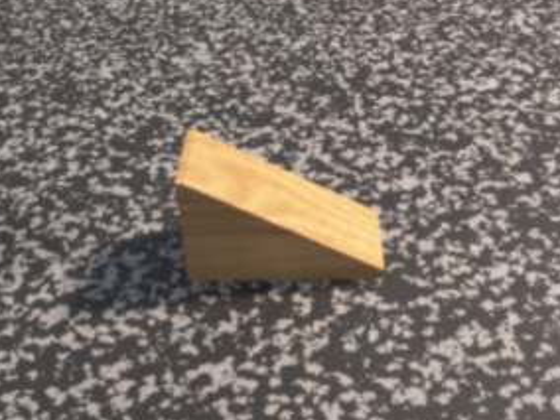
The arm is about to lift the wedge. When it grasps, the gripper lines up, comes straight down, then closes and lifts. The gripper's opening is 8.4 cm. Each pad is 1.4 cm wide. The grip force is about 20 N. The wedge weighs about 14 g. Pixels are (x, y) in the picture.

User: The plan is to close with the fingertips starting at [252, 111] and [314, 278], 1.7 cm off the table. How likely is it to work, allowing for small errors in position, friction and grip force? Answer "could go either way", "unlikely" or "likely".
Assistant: could go either way
